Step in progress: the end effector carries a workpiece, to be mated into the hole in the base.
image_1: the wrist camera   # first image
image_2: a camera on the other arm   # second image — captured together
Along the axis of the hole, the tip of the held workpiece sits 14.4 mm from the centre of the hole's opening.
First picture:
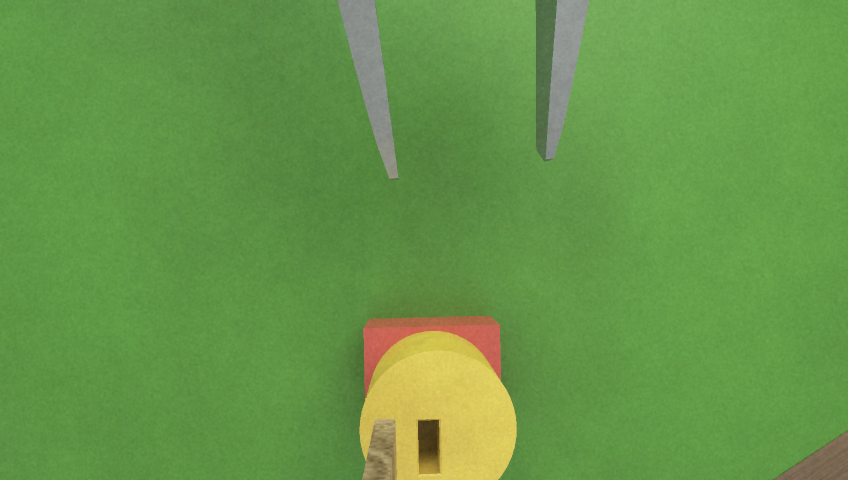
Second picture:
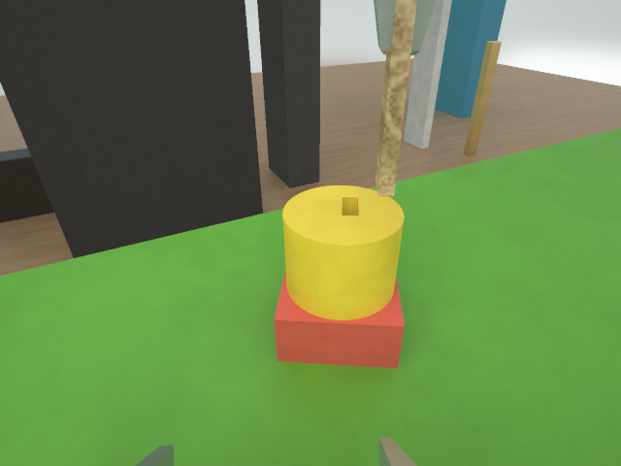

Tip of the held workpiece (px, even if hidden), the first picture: (386, 445)
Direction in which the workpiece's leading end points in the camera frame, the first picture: [-0.02, 0.01, 1.00]
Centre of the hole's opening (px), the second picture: (350, 205)
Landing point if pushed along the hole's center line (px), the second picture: (381, 212)
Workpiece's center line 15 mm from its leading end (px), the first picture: (383, 462)
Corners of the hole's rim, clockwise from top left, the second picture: (342, 195), (357, 196), (358, 215), (342, 214)
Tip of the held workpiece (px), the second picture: (384, 187)
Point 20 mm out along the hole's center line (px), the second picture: (352, 171)
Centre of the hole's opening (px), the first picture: (429, 447)
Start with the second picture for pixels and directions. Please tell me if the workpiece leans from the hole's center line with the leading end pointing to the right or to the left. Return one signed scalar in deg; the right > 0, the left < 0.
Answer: 0
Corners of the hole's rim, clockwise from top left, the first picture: (417, 421), (439, 420), (440, 474), (419, 475)
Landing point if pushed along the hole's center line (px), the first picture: (387, 431)
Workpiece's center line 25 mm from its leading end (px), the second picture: (389, 140)
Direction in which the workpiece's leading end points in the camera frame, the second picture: [0.00, 0.85, 0.53]
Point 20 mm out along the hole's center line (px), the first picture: (430, 469)
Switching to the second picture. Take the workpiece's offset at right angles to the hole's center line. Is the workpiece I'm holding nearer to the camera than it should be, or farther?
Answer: It's nearer than it should be.
